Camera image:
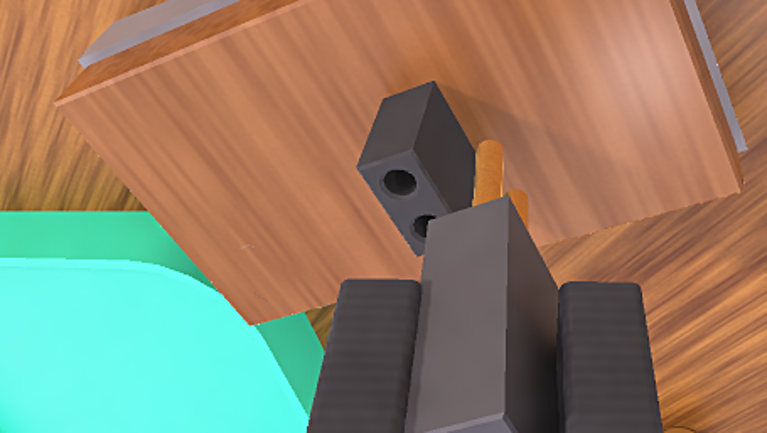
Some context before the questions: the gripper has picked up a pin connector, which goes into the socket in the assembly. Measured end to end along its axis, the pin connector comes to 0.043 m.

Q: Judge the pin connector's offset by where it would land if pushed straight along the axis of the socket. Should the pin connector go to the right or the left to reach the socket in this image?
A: The left
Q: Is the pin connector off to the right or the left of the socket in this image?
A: The right
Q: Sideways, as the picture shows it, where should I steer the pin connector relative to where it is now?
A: Further left
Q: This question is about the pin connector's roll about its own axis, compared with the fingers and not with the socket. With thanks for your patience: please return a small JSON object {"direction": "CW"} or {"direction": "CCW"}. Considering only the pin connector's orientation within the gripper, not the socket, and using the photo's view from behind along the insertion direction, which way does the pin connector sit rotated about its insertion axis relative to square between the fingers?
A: {"direction": "CCW"}
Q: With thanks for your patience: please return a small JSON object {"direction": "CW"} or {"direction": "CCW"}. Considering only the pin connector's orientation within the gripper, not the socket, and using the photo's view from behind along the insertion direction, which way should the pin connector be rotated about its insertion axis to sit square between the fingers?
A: {"direction": "CW"}
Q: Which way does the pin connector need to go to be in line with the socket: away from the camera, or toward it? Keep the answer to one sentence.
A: It needs to go away from the camera.
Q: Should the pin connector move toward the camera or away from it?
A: away
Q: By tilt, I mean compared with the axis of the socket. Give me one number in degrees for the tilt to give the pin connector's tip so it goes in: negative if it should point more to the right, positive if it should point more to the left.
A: -5°
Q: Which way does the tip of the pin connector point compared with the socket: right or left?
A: Left
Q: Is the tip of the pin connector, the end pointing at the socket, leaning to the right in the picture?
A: No
